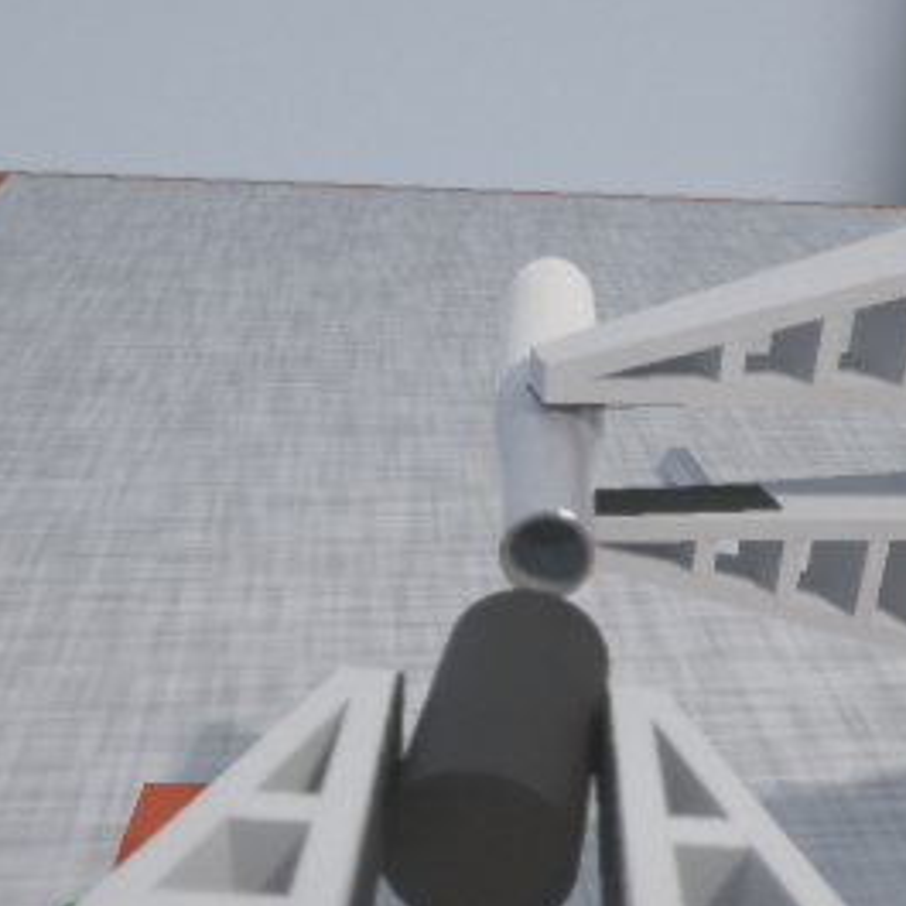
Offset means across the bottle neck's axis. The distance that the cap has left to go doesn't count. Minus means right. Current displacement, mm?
2 mm
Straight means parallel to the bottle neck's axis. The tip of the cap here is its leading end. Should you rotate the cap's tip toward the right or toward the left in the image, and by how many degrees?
Toward the left, 6°
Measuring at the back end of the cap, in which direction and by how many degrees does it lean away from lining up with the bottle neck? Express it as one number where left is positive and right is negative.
+6°
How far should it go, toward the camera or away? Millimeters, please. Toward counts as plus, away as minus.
+3 mm
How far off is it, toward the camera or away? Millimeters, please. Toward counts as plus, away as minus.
-3 mm
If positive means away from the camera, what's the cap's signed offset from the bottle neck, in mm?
+3 mm
